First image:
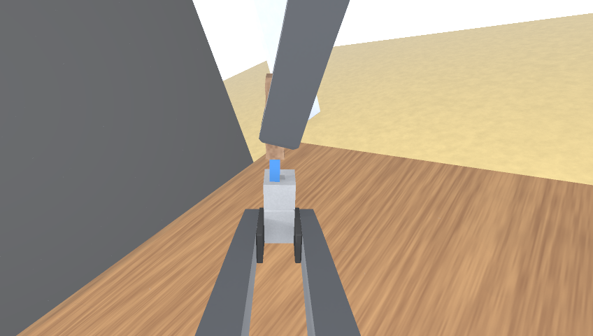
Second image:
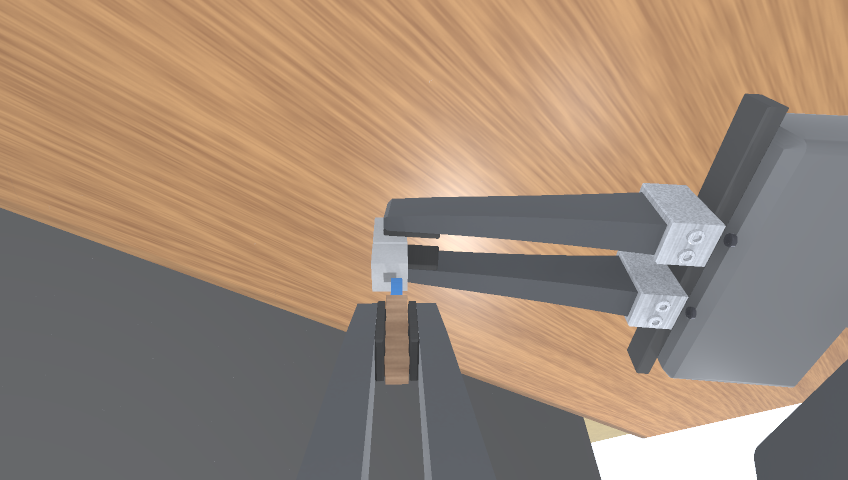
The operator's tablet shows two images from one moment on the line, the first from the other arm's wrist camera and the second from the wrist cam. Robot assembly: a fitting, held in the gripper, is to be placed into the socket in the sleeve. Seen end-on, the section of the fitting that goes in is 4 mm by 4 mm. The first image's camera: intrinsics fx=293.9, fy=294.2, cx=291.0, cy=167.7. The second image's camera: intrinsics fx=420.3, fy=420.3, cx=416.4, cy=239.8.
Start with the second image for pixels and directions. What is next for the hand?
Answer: Move the fitting 2.4 mm left and 1.9 mm towards the camera. Then guide it straight in.
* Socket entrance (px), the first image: (279, 176)
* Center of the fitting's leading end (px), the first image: (274, 179)
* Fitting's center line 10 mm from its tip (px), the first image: (275, 157)
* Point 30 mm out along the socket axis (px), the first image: (280, 104)
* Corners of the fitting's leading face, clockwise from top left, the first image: (270, 176), (279, 176), (279, 182), (269, 181)
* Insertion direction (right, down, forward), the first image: [-0.03, 0.88, 0.48]
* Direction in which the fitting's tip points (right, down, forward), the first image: [-0.04, 0.88, 0.48]
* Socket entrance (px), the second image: (389, 277)
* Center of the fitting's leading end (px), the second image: (396, 282)
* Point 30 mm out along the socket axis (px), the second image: (388, 343)
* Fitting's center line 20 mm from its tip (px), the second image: (396, 323)
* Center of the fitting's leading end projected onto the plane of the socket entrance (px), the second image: (396, 281)
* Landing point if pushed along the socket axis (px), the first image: (274, 179)
